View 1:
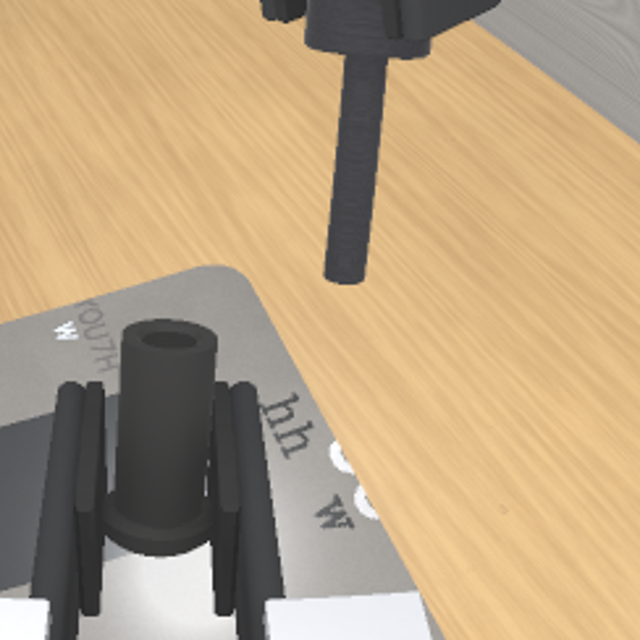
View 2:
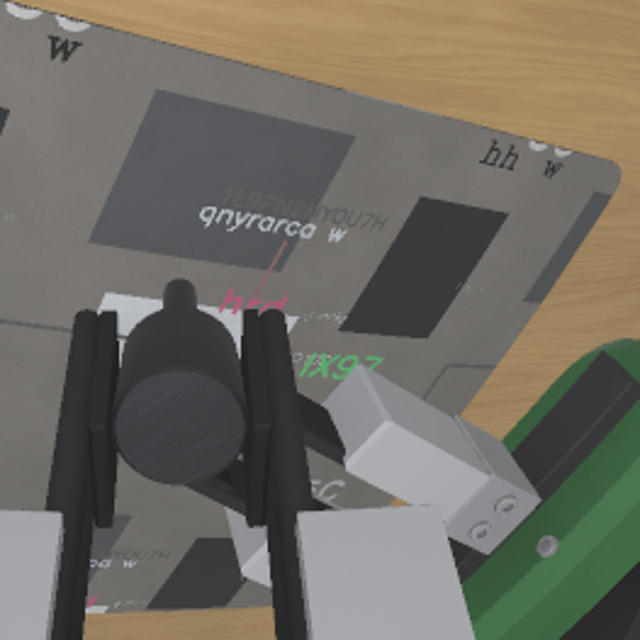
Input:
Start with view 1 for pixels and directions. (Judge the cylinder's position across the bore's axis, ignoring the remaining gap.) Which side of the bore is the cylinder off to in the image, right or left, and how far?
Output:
Right, 19.6 mm
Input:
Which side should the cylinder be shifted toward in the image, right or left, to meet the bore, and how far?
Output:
Left, 19.6 mm
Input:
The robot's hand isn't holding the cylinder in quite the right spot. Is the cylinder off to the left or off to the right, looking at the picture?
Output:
It's off to the right.
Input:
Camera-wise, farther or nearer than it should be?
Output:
Farther
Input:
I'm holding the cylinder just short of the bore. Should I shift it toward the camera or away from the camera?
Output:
I should shift it toward the camera.
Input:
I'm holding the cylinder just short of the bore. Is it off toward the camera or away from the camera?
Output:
It's off away from the camera.
